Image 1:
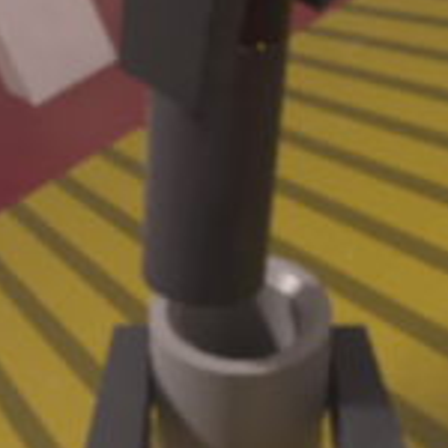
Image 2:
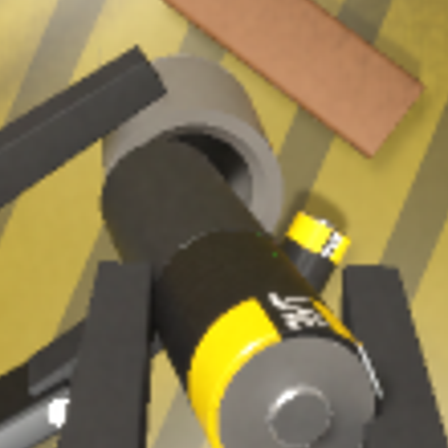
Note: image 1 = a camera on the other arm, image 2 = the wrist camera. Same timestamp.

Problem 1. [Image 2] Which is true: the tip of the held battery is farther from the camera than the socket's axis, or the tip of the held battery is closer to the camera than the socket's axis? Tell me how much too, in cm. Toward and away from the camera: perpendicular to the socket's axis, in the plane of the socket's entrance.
0.39 cm closer
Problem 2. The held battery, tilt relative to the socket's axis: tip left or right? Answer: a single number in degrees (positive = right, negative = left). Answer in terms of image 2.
-9
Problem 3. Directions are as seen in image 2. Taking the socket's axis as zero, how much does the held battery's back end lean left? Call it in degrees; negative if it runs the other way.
-9
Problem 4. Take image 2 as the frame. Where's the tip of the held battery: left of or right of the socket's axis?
left
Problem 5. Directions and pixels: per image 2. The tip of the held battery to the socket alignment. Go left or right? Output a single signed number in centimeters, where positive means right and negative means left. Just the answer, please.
0.51
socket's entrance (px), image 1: (240, 308)
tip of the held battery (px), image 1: (203, 275)
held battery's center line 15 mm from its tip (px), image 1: (209, 182)
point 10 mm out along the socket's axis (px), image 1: (241, 256)
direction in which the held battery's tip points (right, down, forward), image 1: [-0.06, 0.92, 0.40]
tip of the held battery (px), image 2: (160, 198)
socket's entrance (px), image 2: (194, 194)
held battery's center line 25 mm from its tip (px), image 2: (201, 262)
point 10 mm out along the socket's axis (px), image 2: (199, 218)
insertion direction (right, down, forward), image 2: [-0.09, -0.24, 0.97]
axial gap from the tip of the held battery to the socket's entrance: 0.89 cm
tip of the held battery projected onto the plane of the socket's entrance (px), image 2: (157, 178)
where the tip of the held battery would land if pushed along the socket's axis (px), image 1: (204, 322)
